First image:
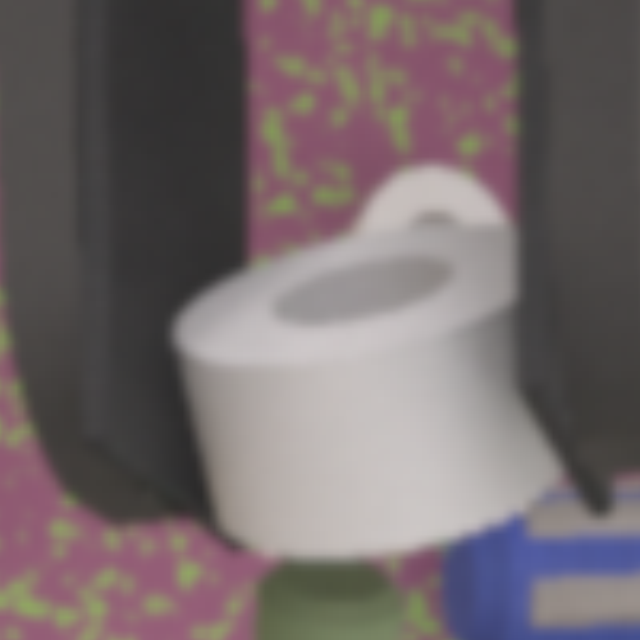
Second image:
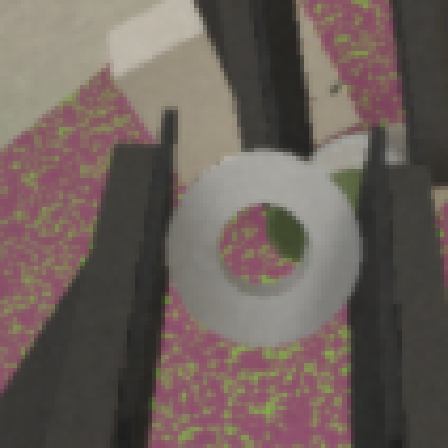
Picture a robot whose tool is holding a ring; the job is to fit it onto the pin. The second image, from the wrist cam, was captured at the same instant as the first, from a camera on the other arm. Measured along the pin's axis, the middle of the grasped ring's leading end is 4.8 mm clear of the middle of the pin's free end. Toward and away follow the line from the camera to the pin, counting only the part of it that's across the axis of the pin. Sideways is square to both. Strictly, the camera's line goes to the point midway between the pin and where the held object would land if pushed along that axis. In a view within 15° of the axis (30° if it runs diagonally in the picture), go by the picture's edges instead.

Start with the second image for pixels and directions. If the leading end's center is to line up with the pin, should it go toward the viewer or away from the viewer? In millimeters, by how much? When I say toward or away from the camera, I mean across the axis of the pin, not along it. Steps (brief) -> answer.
The second image: leading end at (262, 240), pin at (299, 226)
The first image: leading end at (395, 479), pin at (332, 576)
Let g be the gap along the axis, d the offset away from the second image's camera, and s the offset downward in the second image
s ≈ -0.4 mm
In the second image it looks 3.6 mm out along the axis: 0.26 g + 0.96 d + 0.01 s = 3.6
In the first image it looks 4.6 mm out along the axis: 0.91 g + 0.16 d + 0.39 s = 4.6
Solving: g = 4.8 mm, d = 2.5 mm
Answer: toward, 2.5 mm
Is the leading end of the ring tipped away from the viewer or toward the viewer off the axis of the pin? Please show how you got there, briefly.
Leading end at (262, 240)
10 mm back along its center line: (264, 252)
If it were straight, that would be at (231, 255)
The difference has a component of 29.8 px toward the viewer
At about 11.26 px/mm, that's 29.8 / 11.26 = 2.6 mm
Its tail end leans asin(2.6 / 10) = 15° that way, so its leading end points away from the viewer
Answer: away
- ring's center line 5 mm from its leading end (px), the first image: (376, 372)
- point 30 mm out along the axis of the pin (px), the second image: (201, 276)
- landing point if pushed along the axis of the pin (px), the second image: (275, 234)
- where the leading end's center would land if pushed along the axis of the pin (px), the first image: (383, 577)
